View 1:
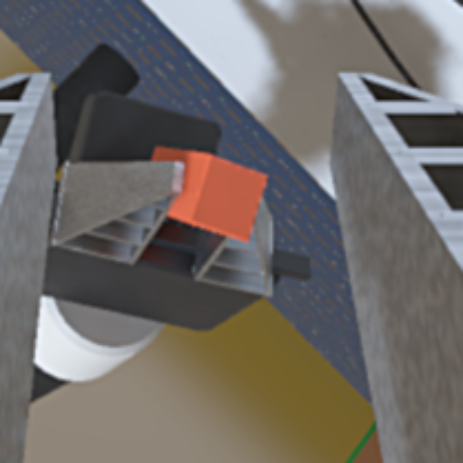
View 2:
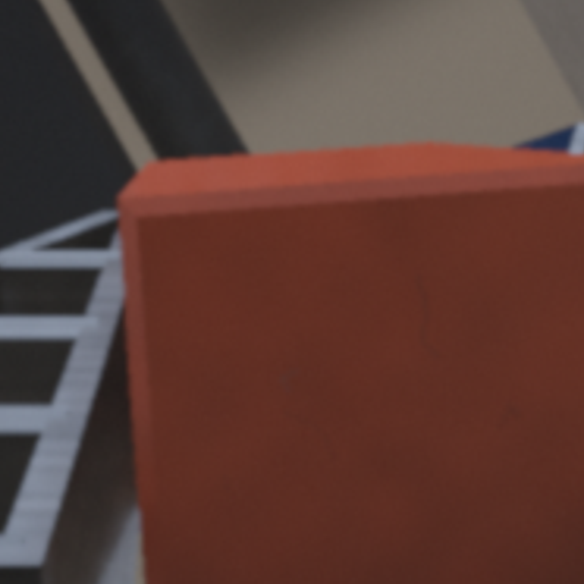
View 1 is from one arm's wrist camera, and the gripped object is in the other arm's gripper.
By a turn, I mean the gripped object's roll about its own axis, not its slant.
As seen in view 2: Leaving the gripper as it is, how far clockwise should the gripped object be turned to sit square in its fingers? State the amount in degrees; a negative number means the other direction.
4
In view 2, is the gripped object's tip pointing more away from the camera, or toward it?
away
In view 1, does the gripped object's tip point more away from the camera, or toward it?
toward
